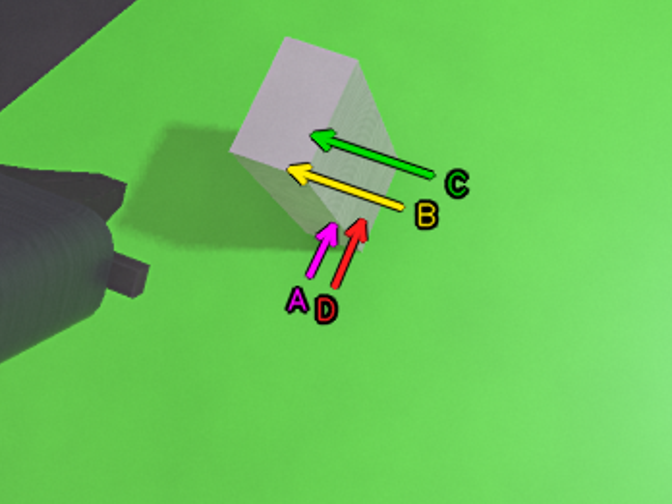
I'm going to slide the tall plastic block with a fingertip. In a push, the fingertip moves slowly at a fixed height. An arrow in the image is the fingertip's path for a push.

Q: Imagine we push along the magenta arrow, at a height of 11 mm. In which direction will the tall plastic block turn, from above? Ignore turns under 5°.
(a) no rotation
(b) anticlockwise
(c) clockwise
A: a
